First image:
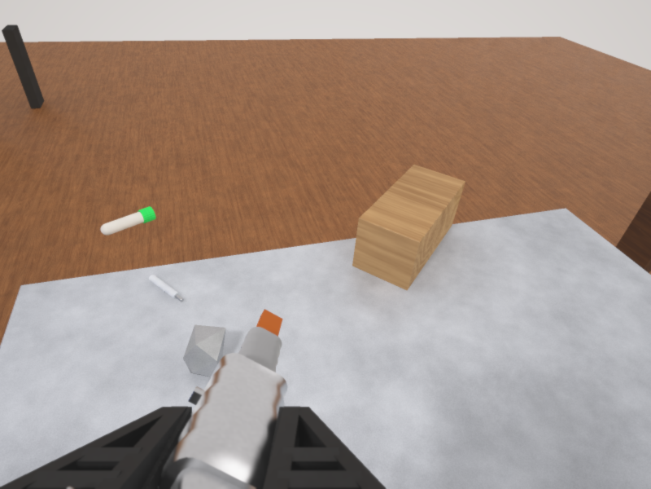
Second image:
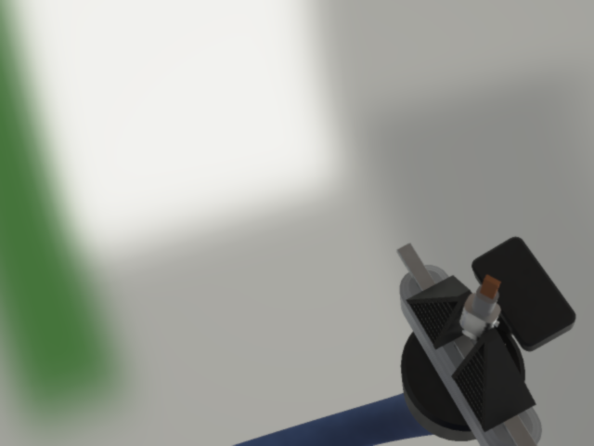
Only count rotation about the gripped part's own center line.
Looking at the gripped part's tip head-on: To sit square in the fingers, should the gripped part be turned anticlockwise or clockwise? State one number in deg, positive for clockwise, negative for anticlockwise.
30
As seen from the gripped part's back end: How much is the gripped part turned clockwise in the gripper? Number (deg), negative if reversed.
30
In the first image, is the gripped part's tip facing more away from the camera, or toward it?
away
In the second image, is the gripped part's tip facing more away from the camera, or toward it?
toward
